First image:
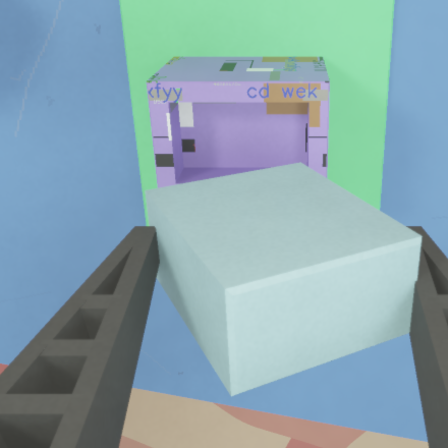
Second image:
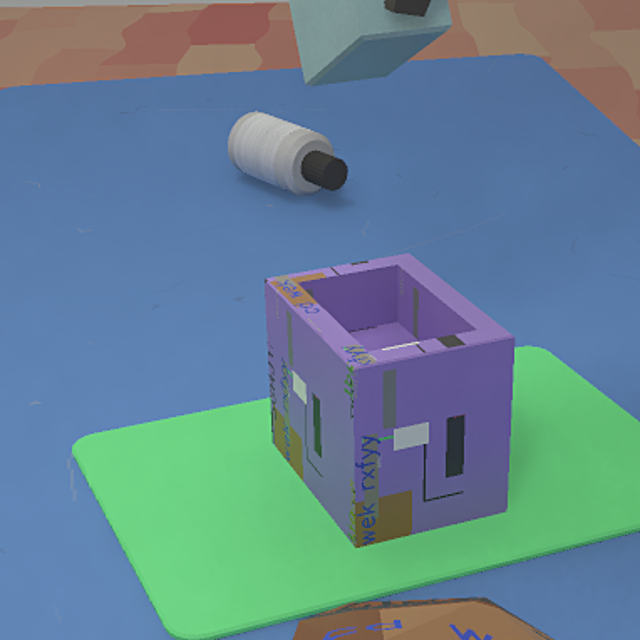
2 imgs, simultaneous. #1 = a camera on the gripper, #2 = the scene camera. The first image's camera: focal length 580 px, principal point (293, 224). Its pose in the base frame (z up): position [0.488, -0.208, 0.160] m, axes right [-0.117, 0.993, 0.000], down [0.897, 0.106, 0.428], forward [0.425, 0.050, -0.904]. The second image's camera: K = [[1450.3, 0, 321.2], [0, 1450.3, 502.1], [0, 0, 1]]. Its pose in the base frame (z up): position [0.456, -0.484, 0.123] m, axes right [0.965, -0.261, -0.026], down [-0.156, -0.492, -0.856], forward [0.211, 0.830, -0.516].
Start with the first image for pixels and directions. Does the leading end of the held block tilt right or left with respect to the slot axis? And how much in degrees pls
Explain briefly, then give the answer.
Leading end at (228, 216)
30 mm back along its center line: (299, 283)
If it were straight, that would be at (208, 295)
The difference has a component of 85.3 px right
At about 6.25 px/mm, that's 85.3 / 6.25 = 13.6 mm
Its rear end leans asin(13.6 / 30) = 27° that way, so its leading end points left
Answer: left, 27°
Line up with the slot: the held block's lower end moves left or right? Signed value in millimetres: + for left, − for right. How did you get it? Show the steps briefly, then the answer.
Leading end at (228, 216), slot at (240, 144)
Gap along the axis ≈ 50.1 mm
Pushed straight in, it lands at (246, 142)
Its miss has a component of 5.2 px right
Scale that way ≈ 3.57 px/mm
Offset = 5.2 / 3.57 = 1.5 mm
Answer: 1.5
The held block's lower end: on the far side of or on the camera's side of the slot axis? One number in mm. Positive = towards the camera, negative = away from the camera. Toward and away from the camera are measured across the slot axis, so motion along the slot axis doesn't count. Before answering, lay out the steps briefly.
The first image: leading end at (228, 216), slot at (240, 144)
The second image: leading end at (376, 59), slot at (383, 305)
Let g be the gap along the axis, d the offset away from the first image's camera, and s the offset to the right in the first image
s ≈ 1.5 mm
In the first image it looks 14.6 mm out along the axis: 0.31 g + 0.95 d - 0.01 s = 14.6
In the second image it looks 46.5 mm out along the axis: 0.92 g + 0.05 d + 0.39 s = 46.5
Solving: g = 50.0 mm, d = -0.9 mm
Answer: 0.9
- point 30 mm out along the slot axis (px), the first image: (229, 182)
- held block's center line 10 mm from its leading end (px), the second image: (366, 7)
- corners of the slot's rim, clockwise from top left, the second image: (296, 282), (397, 264), (477, 329), (367, 351)
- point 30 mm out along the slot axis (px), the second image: (383, 164)
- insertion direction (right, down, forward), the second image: [0.03, 0.86, 0.52]
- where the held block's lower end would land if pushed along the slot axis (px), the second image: (377, 302)
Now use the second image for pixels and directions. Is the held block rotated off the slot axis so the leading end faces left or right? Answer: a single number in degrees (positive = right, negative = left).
11
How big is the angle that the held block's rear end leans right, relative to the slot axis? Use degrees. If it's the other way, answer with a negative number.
-11
